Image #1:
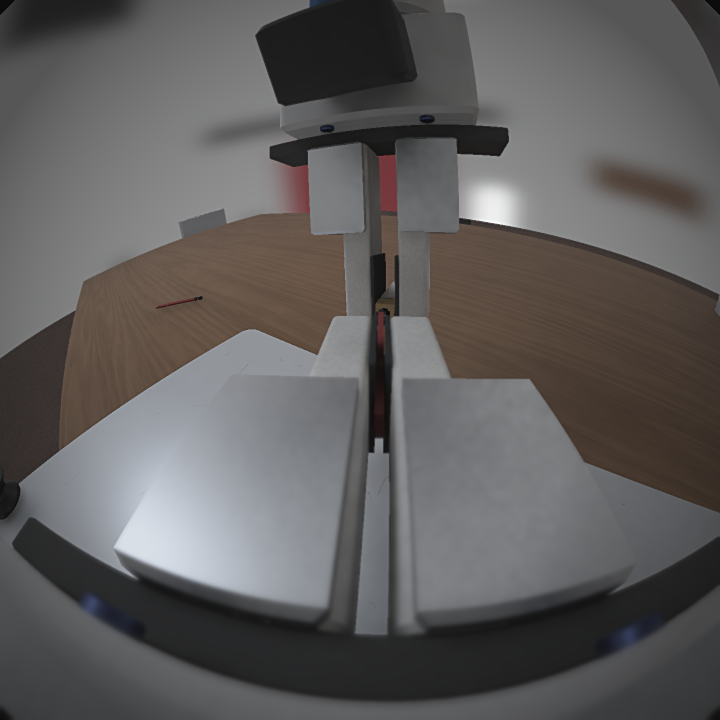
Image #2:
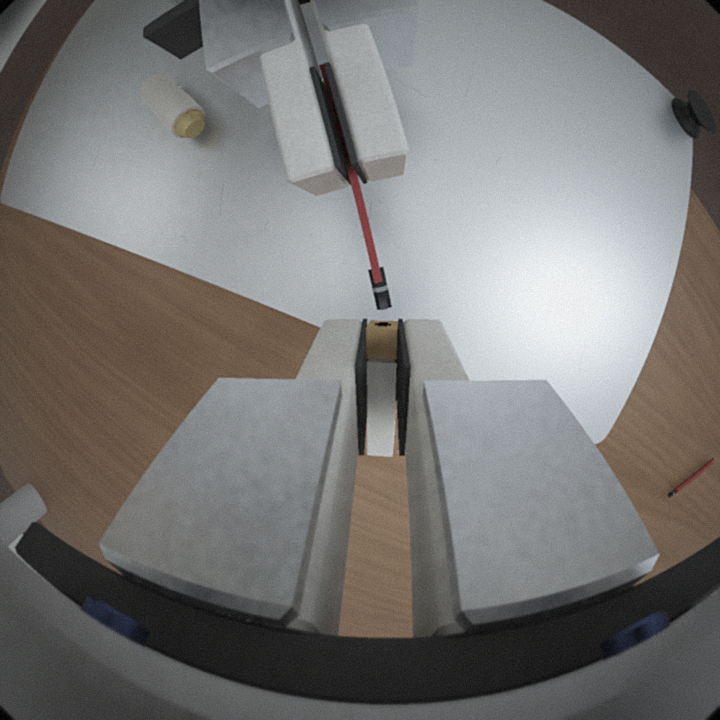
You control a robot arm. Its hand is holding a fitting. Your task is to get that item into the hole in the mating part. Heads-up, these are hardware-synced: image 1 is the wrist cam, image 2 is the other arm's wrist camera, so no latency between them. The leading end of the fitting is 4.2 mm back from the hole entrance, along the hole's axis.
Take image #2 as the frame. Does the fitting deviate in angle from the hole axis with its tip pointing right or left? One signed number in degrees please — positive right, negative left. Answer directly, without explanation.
12
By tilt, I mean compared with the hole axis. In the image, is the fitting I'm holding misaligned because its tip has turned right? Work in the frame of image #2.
Yes
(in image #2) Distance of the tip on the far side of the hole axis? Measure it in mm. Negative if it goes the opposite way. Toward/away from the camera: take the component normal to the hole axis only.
-1.3
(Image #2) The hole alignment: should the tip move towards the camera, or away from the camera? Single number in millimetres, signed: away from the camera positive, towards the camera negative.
1.3
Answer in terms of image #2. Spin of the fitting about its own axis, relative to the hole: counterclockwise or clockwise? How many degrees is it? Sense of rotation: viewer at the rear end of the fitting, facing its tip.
counterclockwise, 4°
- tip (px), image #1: (381, 313)
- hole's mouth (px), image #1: (384, 313)
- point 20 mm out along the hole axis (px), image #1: (371, 333)
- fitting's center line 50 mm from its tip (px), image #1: (380, 393)
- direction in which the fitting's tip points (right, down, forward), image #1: [0.07, -0.47, 0.88]
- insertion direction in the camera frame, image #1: [0.28, -0.45, 0.85]
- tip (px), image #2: (384, 308)
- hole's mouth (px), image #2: (382, 324)
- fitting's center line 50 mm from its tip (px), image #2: (334, 104)
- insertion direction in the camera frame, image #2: [0.02, 0.92, 0.38]
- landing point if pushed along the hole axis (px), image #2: (384, 325)
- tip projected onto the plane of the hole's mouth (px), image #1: (383, 309)
